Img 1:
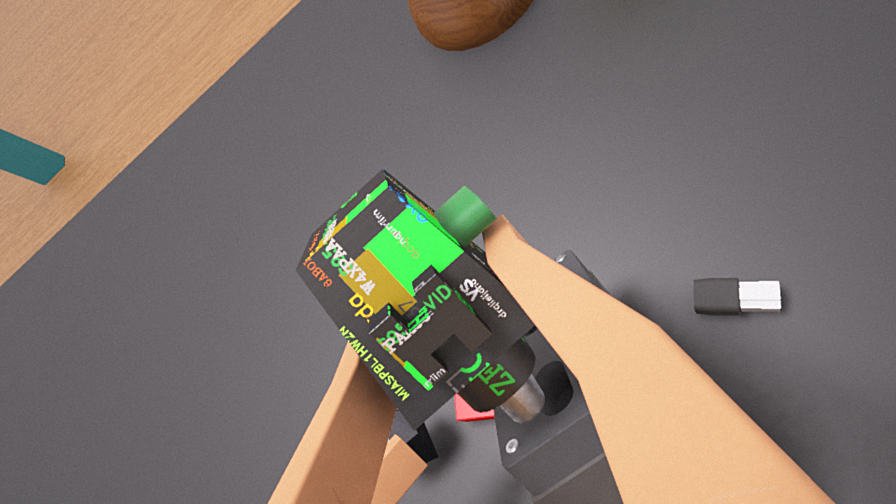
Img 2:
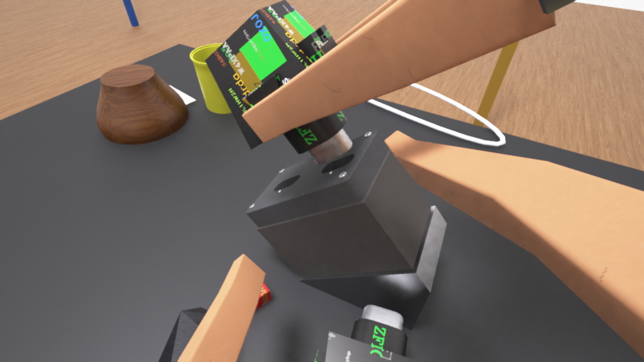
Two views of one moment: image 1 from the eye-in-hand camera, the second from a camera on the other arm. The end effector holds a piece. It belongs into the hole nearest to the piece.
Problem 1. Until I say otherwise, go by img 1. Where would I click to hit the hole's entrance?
[552, 386]

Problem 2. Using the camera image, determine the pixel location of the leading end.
[523, 396]

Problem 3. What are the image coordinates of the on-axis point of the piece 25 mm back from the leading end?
[469, 340]

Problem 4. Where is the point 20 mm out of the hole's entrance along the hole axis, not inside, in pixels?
[512, 344]

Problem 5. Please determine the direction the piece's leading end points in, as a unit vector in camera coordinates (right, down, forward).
[0.66, 0.71, 0.27]

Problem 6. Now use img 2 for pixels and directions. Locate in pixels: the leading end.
[334, 154]

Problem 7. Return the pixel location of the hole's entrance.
[337, 164]

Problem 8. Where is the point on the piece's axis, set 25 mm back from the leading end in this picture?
[308, 117]

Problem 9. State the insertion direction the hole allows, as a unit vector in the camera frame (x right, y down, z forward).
[0.57, 0.75, 0.33]

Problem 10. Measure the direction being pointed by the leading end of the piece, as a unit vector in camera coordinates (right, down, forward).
[0.57, 0.75, 0.33]

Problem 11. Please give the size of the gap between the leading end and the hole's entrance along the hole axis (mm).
9

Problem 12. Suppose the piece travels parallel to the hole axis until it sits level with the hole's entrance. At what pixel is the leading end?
[343, 166]

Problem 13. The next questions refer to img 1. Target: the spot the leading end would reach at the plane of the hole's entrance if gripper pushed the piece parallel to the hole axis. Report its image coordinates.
[541, 414]

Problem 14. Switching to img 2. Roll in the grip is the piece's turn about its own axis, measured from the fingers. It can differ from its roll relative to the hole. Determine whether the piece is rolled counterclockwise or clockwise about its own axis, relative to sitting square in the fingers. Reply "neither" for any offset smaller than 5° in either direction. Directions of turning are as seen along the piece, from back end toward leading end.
counterclockwise

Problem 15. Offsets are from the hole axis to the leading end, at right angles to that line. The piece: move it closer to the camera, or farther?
Farther

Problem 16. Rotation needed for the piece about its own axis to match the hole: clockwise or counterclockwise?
clockwise

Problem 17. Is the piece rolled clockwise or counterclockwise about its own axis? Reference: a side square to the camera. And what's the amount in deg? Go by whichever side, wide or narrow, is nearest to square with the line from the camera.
31° clockwise

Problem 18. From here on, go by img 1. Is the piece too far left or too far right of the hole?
left

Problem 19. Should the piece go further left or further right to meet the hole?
right
